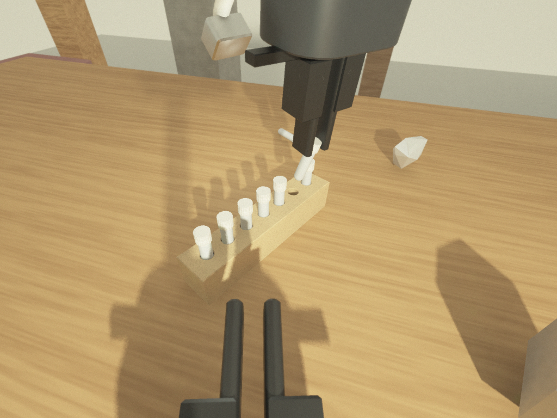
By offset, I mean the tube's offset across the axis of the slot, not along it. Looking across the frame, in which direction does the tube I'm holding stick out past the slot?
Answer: To the right.
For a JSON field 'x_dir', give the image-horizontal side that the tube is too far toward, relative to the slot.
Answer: right
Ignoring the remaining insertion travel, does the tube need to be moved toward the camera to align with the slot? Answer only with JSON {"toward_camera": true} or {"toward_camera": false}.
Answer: {"toward_camera": true}
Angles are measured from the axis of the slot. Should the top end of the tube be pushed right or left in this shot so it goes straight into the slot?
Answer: Left.
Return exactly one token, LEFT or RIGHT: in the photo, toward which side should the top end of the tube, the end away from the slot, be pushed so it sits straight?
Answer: LEFT
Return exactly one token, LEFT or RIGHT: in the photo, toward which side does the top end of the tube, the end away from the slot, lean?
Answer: RIGHT
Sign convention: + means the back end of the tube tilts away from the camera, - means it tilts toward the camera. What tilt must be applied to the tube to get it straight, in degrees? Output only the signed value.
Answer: +3
